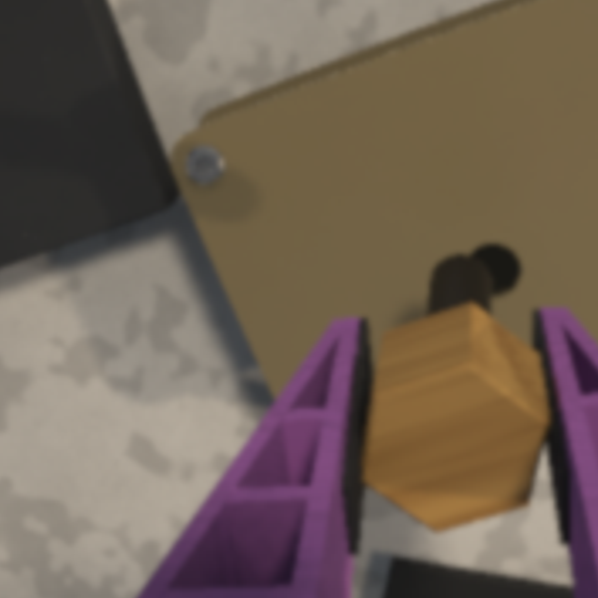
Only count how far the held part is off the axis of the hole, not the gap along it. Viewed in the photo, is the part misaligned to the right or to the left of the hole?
Left
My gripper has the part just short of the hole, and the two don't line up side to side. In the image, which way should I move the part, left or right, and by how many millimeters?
Right, 4.8 mm
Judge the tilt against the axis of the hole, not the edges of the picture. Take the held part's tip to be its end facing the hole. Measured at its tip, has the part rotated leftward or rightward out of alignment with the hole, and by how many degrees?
Rightward, 2°
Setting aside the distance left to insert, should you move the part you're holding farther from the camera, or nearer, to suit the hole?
Farther
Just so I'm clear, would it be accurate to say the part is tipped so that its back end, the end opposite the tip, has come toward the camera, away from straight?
No
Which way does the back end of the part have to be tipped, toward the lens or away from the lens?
Toward the lens
